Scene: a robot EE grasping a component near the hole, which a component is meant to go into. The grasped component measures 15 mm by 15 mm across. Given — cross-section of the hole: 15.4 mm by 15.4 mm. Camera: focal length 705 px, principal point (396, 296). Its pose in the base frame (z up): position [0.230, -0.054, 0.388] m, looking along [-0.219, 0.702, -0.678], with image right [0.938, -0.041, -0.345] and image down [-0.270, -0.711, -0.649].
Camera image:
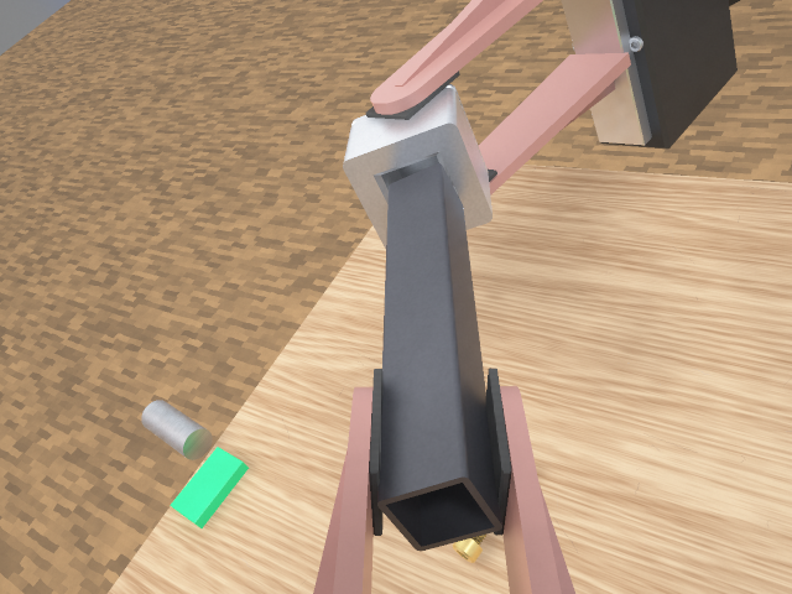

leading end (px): (426, 197)
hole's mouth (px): (419, 192)
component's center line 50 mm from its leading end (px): (432, 325)
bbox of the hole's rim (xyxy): [380, 158, 457, 224]
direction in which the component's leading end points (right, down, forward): [0.01, -0.63, 0.78]
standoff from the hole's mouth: 3 mm
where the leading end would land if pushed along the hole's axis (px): (426, 190)

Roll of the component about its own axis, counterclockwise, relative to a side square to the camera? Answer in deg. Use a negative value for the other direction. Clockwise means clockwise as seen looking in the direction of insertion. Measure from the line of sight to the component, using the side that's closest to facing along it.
+23

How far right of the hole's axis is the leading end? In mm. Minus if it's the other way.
+2

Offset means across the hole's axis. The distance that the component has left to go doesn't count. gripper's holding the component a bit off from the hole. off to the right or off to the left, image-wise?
to the right

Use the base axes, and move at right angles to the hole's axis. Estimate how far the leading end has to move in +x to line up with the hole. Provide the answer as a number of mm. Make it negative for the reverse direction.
-2

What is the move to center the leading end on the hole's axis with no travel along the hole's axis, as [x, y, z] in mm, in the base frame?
[-1.9, 0.1, 0.0]

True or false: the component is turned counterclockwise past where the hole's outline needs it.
True

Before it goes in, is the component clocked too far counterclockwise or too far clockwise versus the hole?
counterclockwise

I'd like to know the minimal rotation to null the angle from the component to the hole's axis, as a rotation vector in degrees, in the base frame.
[0, 0, -2]

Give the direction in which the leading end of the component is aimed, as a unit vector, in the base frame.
[0.01, 0.99, -0.12]

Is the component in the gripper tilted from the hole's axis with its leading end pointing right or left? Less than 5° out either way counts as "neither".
neither

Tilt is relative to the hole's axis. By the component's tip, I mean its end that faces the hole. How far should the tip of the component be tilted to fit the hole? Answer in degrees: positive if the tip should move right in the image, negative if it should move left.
+2°

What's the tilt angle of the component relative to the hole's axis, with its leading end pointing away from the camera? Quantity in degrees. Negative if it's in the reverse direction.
+1

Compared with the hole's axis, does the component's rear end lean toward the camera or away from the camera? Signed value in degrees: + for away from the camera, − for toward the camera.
-1

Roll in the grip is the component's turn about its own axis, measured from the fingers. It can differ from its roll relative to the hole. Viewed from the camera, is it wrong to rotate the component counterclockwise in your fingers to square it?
Yes
